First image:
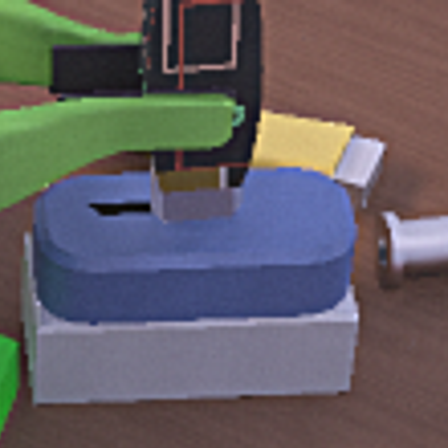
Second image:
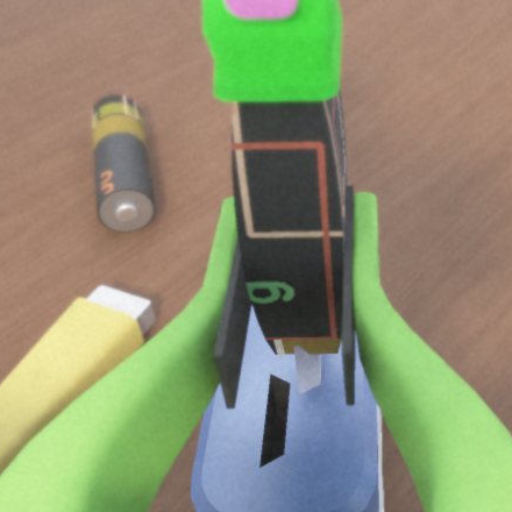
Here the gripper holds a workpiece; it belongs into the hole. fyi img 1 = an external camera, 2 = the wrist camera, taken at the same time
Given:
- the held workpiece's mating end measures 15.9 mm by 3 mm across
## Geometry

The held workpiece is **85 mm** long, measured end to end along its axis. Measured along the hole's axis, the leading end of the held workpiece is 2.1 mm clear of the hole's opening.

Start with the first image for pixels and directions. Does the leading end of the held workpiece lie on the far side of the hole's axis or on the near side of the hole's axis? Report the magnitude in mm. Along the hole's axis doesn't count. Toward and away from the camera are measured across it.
3.4 mm to the near side

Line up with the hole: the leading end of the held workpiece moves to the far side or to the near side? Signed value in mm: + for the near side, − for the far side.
-3.4

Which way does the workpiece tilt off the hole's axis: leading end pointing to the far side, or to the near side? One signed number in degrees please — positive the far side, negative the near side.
2

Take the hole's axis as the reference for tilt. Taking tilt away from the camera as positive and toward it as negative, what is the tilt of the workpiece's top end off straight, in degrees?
-2°

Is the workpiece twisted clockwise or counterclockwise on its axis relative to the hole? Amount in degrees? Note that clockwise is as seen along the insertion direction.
0°

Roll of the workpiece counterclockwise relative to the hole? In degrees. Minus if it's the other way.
0

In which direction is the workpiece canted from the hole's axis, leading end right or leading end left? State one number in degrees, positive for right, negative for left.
3
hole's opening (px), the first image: (135, 208)
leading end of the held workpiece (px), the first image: (197, 214)
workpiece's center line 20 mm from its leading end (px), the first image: (200, 118)
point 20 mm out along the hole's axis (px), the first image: (142, 110)
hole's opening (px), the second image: (276, 417)
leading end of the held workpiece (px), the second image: (312, 353)
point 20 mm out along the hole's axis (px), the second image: (259, 324)
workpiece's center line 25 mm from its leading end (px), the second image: (301, 237)
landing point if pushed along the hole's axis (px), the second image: (313, 361)
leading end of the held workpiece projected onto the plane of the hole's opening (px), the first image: (196, 224)

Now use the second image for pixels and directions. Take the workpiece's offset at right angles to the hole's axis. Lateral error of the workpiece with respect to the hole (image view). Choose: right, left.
Right

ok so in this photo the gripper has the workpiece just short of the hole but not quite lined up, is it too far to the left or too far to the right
too far to the right

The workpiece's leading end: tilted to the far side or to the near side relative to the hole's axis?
far side

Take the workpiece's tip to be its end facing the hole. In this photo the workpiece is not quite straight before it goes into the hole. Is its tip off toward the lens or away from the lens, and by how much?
Away from the lens, 3°
